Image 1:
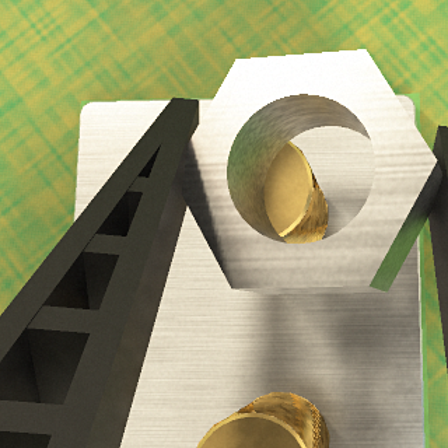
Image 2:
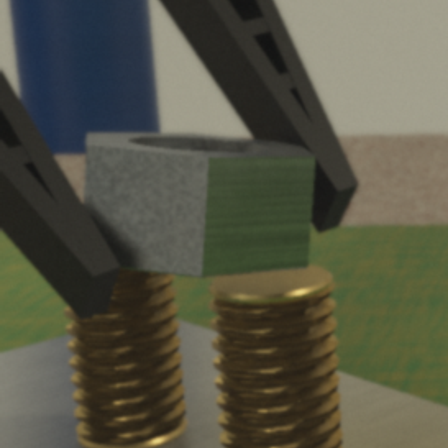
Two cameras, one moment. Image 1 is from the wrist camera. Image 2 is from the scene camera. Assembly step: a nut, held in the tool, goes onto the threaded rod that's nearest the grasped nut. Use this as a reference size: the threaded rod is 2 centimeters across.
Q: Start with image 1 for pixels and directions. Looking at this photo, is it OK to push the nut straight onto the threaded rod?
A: Not yet. Swing the nut's tail end 9° right, pivoting on its leading end. Shift the nut 12 mm left and 2 mm up in the image. Then push it straight on.
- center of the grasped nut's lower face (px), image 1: (327, 189)
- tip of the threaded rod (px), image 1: (254, 185)
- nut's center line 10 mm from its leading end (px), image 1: (311, 177)
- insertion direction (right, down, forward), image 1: [0.04, 0.18, 0.98]
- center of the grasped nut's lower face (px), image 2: (192, 255)
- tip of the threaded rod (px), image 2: (270, 278)
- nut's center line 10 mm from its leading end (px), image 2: (196, 190)
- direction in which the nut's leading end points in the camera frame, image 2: [-0.08, 0.99, 0.09]
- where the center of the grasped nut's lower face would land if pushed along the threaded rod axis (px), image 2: (196, 294)
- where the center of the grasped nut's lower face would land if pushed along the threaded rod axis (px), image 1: (329, 196)
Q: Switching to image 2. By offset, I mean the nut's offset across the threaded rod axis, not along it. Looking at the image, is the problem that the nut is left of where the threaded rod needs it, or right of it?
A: It's left of it.
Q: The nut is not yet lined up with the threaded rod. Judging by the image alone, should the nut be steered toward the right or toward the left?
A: Toward the right
